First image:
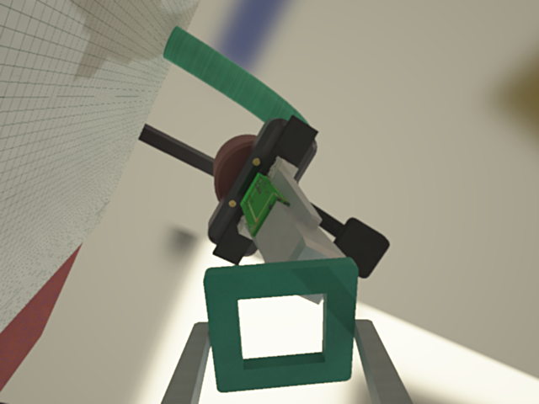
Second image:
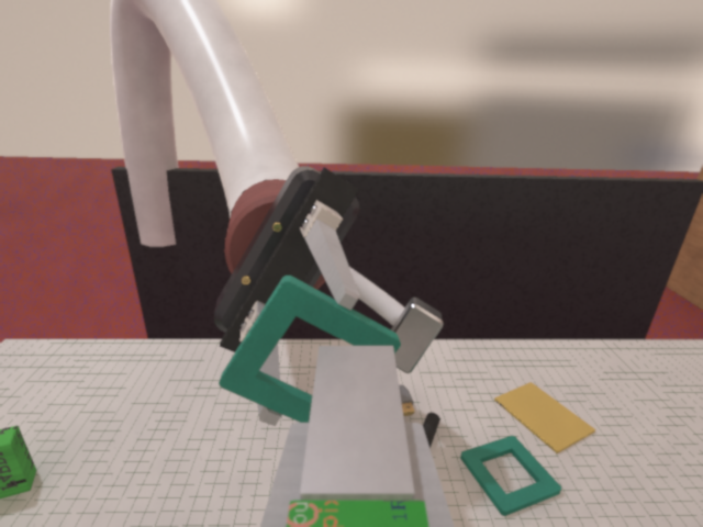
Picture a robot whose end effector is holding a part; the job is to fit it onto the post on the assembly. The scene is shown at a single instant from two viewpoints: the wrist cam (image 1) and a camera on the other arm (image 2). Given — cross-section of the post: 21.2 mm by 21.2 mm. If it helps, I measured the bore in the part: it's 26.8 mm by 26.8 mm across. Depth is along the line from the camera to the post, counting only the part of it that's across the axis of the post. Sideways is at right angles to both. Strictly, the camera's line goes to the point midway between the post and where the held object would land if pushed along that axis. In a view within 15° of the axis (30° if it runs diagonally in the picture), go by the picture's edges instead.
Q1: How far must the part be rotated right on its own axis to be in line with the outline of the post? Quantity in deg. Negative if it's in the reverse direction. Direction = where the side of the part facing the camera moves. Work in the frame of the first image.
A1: 33.5
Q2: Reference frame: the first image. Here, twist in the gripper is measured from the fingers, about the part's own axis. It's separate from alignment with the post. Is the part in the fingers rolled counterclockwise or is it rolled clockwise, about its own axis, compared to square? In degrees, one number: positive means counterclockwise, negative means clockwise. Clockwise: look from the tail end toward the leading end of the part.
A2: 0.4
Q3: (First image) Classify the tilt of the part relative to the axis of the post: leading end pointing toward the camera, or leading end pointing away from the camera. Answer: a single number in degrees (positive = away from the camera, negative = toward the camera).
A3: -0.3
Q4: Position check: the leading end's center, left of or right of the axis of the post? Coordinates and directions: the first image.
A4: Left
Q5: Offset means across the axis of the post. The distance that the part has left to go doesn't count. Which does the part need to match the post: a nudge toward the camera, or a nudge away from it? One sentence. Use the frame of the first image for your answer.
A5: It needs a nudge toward the camera.
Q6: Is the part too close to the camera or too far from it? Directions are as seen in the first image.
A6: Too far
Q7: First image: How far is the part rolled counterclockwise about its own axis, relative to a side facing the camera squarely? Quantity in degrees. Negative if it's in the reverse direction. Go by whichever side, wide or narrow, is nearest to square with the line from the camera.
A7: -6.0
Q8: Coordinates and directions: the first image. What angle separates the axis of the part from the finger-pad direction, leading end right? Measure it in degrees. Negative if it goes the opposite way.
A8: -5.1
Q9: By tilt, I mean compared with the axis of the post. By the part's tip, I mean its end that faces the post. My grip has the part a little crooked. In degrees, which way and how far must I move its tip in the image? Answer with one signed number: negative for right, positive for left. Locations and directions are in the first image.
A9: 6.5°
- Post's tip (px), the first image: (312, 274)
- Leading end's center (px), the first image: (281, 322)
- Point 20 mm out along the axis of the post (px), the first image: (332, 307)
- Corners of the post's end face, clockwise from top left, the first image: (306, 245), (344, 264), (319, 302), (280, 285)
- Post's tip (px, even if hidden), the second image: (356, 371)
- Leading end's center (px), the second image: (310, 364)
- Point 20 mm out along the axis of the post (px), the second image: (355, 333)
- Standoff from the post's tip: 1.2 cm
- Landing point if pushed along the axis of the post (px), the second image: (306, 389)
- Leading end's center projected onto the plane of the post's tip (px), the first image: (274, 301)
